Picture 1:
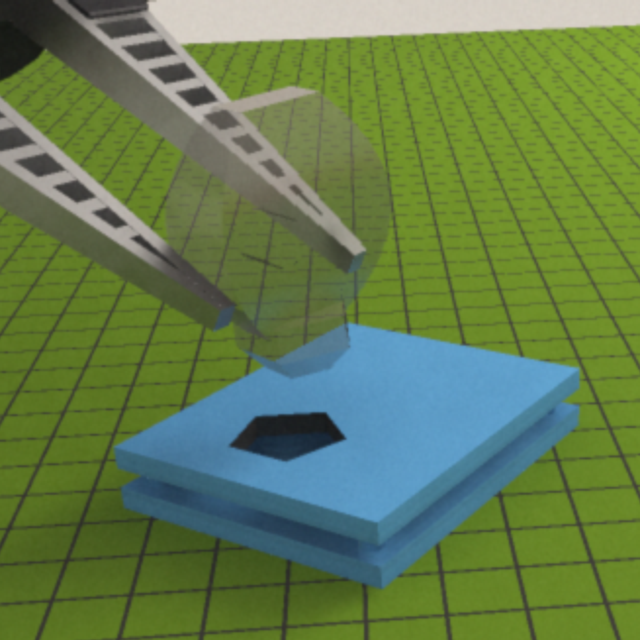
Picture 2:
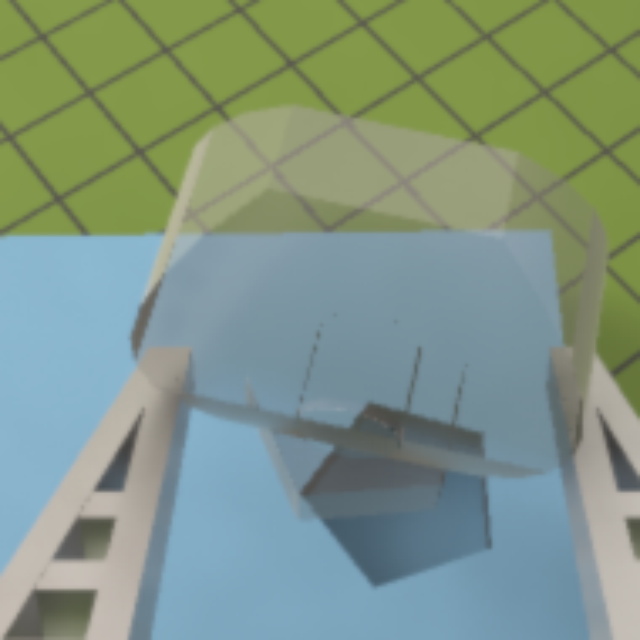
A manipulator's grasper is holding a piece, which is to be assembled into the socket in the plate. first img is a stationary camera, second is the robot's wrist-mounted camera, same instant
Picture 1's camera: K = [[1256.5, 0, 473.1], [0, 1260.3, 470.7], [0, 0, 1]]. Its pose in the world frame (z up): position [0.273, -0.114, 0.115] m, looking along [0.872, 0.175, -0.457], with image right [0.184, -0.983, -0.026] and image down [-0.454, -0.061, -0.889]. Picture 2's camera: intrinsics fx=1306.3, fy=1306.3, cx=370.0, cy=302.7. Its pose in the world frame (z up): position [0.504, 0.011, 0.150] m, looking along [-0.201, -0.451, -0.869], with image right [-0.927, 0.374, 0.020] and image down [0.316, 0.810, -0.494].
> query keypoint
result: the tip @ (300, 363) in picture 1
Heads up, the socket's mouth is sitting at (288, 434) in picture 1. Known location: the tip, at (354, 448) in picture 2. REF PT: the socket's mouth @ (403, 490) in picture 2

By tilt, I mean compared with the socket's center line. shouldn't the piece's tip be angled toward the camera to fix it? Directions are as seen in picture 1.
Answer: yes
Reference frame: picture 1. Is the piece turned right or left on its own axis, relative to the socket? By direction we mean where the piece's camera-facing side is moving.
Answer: left
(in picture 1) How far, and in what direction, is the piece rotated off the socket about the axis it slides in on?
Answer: 13.3 degrees clockwise
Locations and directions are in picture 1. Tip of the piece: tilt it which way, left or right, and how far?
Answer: 1.7° to the left
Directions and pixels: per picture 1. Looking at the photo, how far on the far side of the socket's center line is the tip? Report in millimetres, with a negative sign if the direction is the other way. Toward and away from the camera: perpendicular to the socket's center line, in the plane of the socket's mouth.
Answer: 4.3
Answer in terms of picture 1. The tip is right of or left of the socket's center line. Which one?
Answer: right
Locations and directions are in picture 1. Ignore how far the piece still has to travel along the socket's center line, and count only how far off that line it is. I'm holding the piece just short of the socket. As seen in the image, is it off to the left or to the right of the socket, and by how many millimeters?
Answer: To the right, 3.6 mm
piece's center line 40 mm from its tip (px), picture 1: (273, 152)
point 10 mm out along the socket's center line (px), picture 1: (283, 385)
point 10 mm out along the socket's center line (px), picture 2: (407, 455)
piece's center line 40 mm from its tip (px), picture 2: (384, 239)
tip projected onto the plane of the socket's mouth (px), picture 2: (353, 492)
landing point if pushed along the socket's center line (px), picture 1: (306, 423)
